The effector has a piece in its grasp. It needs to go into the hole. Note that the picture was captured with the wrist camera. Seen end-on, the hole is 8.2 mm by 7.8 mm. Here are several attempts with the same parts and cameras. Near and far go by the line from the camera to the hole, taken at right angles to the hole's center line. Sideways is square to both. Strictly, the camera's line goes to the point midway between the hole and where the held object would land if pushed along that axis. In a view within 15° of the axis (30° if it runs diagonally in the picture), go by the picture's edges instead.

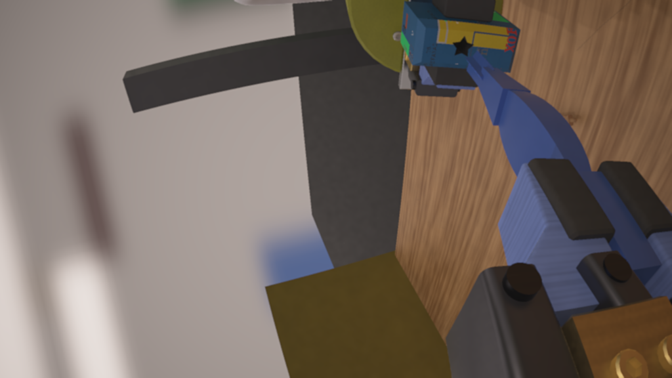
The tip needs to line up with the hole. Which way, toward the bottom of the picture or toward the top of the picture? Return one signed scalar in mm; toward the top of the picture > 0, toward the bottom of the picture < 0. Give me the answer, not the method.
0

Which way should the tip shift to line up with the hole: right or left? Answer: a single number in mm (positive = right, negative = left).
0

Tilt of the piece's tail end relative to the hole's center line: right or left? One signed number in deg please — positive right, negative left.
0

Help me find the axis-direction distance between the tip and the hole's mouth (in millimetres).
13 mm

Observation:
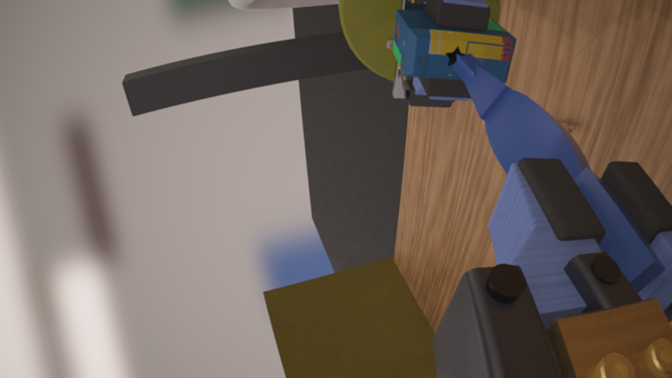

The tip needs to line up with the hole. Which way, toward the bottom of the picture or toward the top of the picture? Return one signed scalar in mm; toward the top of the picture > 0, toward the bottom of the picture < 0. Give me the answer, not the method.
-1

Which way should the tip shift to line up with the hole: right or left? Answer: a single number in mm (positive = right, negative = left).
0

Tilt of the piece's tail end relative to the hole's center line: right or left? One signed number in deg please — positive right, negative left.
4

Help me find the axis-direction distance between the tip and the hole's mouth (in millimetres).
7 mm

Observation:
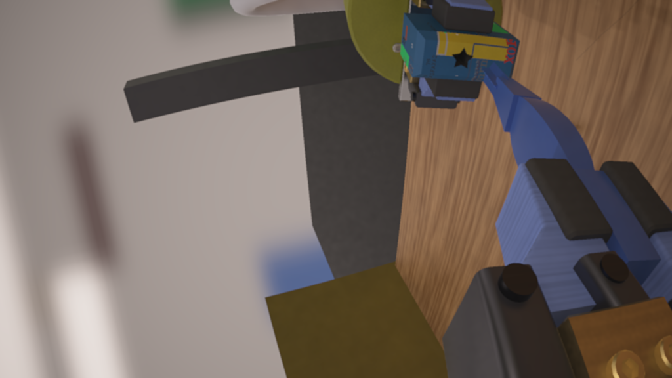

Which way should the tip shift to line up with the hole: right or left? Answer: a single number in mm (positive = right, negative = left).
-7

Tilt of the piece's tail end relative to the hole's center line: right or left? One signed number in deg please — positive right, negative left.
-5

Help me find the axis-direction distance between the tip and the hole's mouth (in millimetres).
11 mm

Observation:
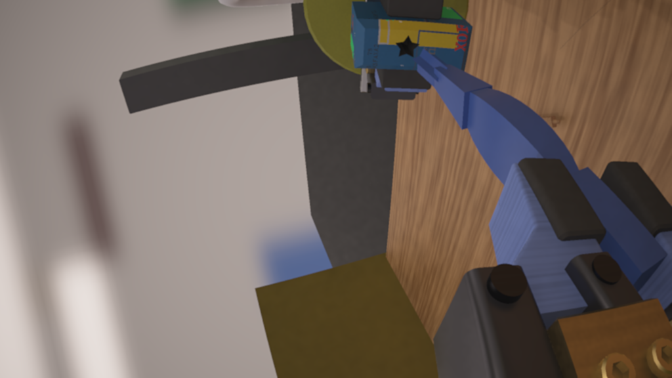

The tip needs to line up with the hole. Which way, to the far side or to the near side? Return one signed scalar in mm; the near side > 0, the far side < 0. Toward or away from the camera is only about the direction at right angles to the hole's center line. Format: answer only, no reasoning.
2

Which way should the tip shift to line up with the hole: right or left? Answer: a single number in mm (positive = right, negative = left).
-3

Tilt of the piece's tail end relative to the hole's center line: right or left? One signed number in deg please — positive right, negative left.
12

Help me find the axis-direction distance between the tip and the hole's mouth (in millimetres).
10 mm

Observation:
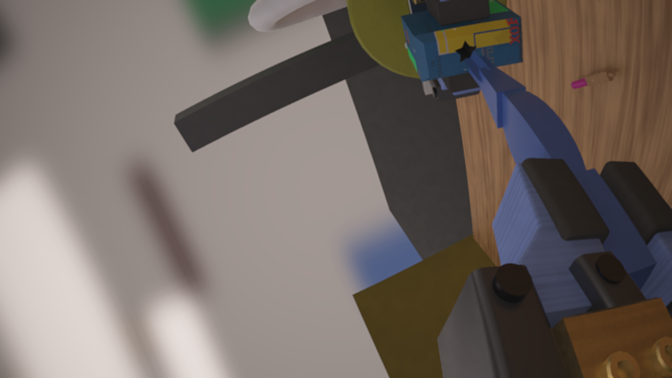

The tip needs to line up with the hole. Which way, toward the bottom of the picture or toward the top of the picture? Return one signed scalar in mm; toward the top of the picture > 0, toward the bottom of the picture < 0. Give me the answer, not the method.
0

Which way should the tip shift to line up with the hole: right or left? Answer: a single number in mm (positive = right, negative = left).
0

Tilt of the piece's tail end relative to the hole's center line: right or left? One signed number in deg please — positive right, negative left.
0

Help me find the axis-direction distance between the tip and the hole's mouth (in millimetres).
8 mm

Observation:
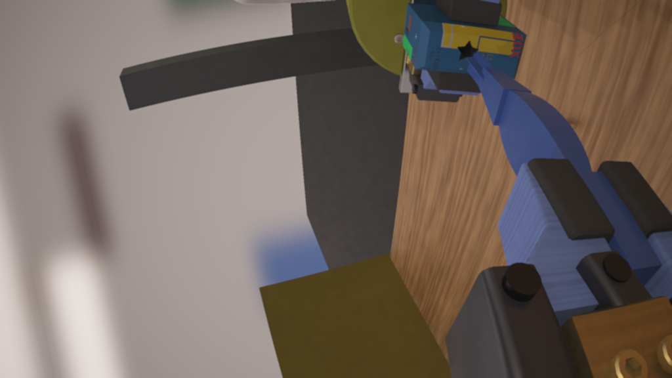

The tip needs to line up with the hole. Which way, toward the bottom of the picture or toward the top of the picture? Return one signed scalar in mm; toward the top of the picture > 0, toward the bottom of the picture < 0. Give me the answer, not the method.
0

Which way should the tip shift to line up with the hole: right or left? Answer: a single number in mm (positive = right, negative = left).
0

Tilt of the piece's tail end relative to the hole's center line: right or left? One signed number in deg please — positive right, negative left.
0

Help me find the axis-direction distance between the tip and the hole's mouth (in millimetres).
8 mm

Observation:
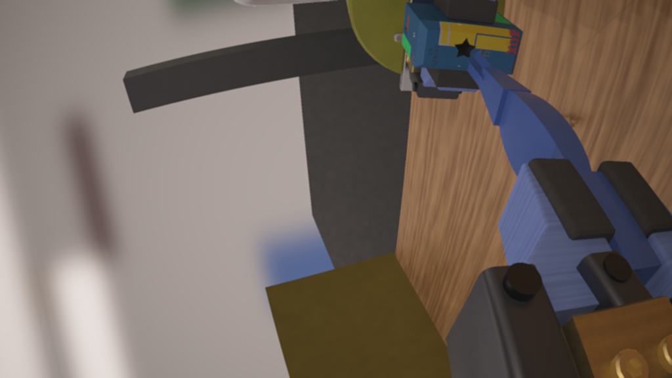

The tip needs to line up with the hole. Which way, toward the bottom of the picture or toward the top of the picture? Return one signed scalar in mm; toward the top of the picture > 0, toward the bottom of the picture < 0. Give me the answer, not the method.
0

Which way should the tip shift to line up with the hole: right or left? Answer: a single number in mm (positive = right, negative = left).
0

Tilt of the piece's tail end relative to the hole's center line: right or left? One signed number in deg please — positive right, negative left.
0

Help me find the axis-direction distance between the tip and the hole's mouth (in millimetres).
11 mm

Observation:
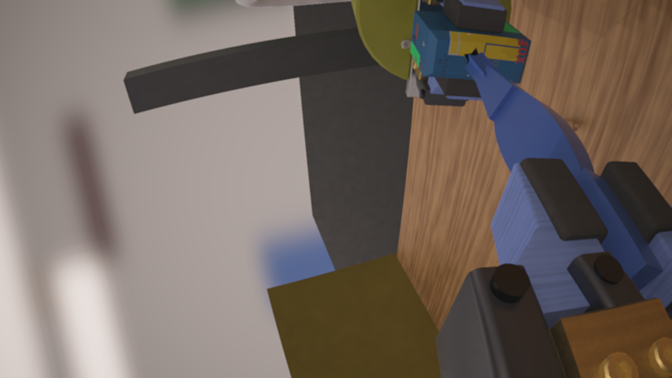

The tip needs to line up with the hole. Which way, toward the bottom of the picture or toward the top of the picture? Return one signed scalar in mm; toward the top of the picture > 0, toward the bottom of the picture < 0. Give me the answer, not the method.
-3

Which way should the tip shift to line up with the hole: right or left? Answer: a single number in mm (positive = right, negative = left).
3

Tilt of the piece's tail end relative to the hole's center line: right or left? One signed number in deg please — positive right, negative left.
0

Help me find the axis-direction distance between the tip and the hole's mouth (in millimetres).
10 mm
